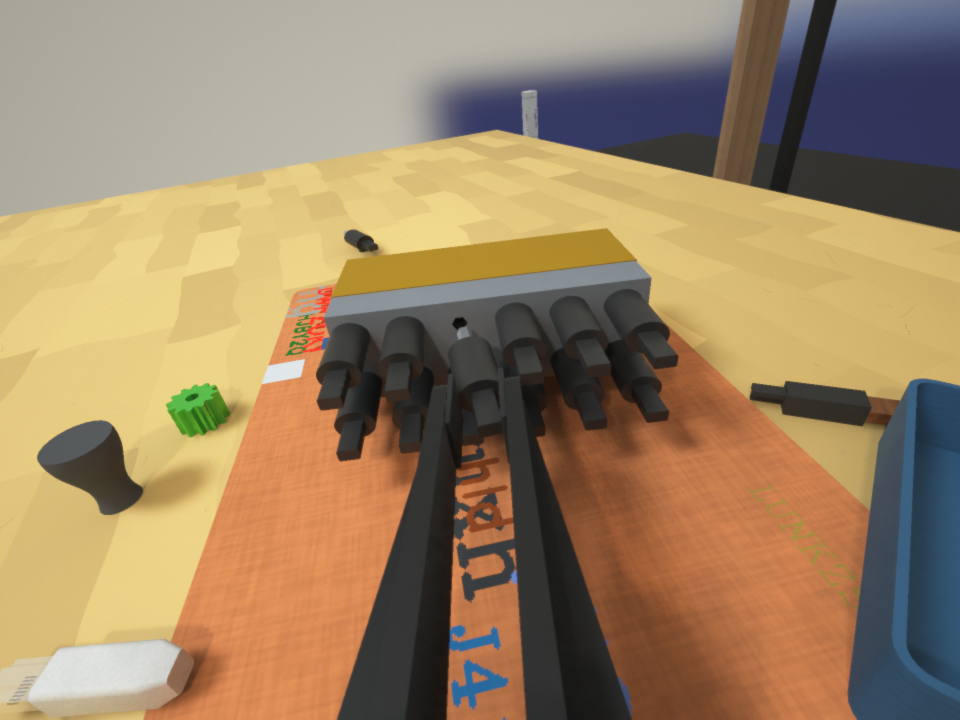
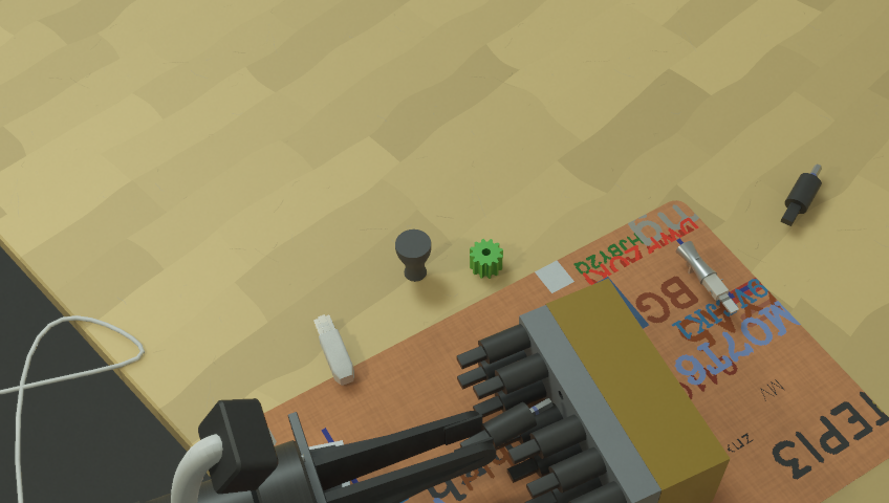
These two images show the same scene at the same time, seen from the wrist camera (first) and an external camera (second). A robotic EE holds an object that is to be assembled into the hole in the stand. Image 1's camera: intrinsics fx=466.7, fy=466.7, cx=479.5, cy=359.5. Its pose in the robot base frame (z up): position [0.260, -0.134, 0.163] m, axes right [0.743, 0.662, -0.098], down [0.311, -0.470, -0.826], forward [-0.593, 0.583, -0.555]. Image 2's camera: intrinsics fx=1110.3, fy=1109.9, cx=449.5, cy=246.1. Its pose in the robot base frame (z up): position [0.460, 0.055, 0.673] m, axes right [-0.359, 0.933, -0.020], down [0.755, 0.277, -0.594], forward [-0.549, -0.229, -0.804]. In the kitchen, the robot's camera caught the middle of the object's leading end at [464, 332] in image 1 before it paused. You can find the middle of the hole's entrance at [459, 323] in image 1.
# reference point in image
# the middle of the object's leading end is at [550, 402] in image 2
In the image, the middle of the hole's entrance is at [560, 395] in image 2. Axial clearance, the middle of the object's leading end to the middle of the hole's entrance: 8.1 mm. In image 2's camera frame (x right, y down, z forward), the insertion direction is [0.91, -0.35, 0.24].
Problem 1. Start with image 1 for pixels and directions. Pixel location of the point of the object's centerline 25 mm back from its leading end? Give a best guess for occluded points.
[473, 364]
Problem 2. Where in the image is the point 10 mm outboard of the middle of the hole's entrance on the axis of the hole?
[460, 335]
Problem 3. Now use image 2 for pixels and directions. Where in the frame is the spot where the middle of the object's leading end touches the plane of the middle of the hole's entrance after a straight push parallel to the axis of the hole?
[562, 397]
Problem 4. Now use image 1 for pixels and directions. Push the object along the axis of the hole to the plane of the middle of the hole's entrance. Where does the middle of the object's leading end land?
[463, 323]
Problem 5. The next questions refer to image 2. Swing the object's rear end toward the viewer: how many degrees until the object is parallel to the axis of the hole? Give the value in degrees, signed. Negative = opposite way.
-2
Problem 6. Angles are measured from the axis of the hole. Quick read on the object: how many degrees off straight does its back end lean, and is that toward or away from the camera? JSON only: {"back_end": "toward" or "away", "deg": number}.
{"back_end": "toward", "deg": 2}
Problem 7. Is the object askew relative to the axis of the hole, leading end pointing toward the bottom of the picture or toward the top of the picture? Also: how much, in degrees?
up, 5°
